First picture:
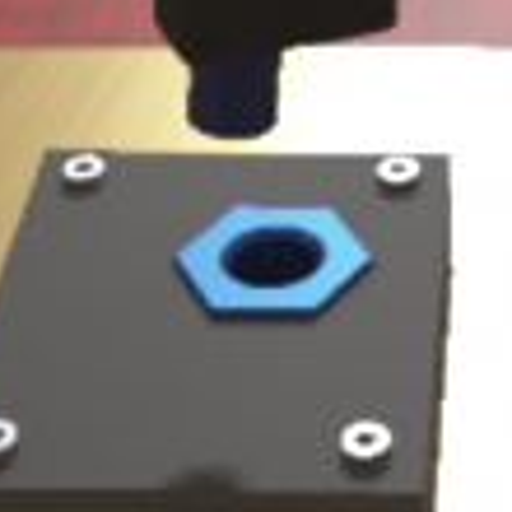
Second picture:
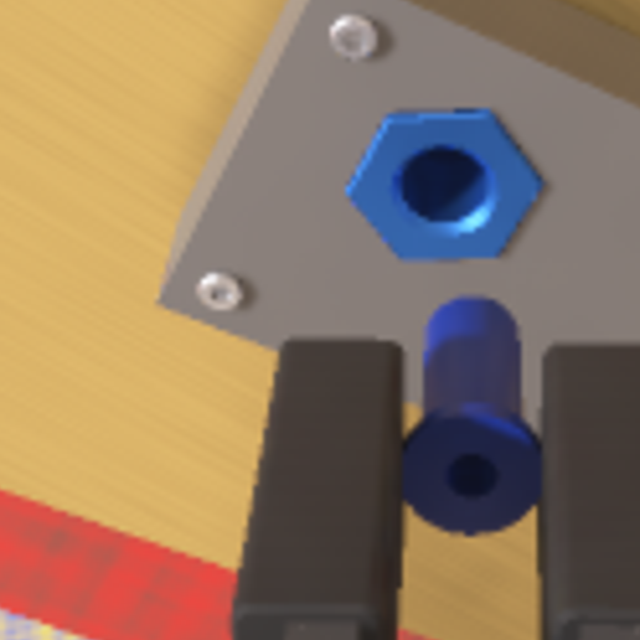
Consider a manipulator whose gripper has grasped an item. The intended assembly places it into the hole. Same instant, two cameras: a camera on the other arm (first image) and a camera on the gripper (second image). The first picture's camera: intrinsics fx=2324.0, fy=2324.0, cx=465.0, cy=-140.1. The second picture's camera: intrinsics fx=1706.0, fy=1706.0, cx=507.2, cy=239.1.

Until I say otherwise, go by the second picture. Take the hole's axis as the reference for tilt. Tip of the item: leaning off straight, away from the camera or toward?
Away
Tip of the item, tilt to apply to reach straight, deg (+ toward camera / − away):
7.4°
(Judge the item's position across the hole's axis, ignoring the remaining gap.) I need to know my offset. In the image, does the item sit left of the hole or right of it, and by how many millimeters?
Right of it, 3.1 mm
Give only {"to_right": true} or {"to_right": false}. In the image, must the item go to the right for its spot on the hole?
{"to_right": false}
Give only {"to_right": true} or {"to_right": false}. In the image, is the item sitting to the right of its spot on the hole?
{"to_right": true}
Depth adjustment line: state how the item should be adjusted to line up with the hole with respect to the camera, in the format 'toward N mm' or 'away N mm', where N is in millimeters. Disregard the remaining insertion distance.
toward 4.1 mm
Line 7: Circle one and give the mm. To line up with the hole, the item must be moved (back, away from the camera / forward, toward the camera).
Forward, toward the camera, 4.1 mm
